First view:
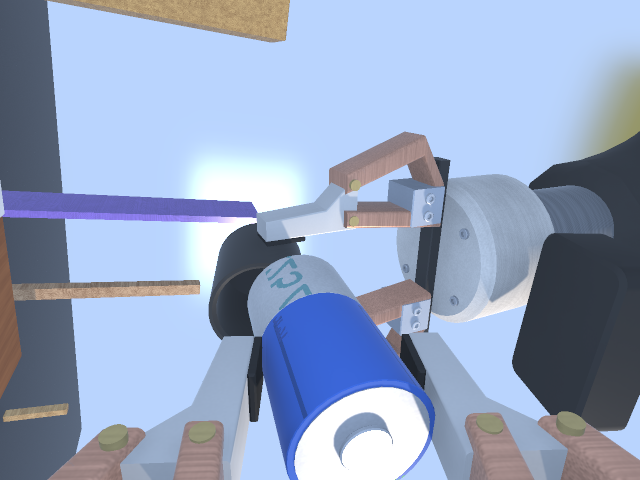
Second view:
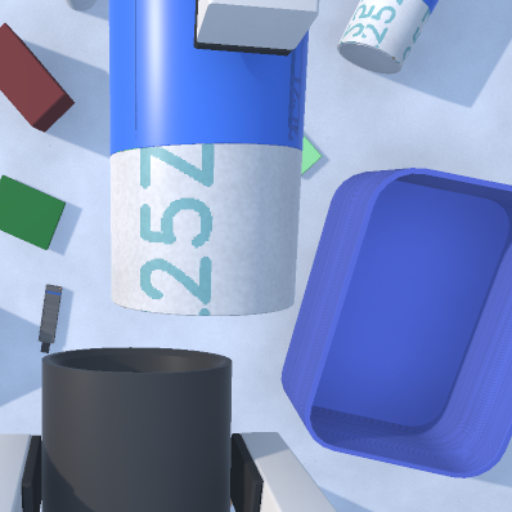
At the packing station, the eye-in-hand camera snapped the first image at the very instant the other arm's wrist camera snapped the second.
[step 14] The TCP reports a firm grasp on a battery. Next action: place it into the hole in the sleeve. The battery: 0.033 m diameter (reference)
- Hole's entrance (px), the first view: (262, 310)
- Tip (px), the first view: (296, 298)
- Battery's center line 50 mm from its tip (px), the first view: (346, 406)
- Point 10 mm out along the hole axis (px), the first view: (262, 325)
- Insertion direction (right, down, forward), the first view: [-0.15, -0.36, 0.92]
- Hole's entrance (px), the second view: (136, 358)
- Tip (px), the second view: (200, 300)
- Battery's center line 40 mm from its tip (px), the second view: (205, 70)
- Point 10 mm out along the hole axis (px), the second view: (136, 309)
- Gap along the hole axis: 12 mm
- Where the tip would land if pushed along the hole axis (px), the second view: (199, 366)
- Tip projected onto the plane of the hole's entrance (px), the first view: (293, 282)
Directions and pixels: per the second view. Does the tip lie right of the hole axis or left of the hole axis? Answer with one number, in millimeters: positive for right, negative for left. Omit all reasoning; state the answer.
12
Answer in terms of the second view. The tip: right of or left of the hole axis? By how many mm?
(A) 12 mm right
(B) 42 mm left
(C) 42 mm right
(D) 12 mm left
A
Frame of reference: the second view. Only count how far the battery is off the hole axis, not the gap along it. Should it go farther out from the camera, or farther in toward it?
Farther out from the camera, 10 mm.
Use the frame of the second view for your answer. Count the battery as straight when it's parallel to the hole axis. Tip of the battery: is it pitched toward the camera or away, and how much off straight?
Away, 7.7°
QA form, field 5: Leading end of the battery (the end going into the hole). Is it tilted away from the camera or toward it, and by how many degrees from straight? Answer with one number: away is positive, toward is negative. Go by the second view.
7.7°
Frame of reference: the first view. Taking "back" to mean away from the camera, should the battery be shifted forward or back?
back
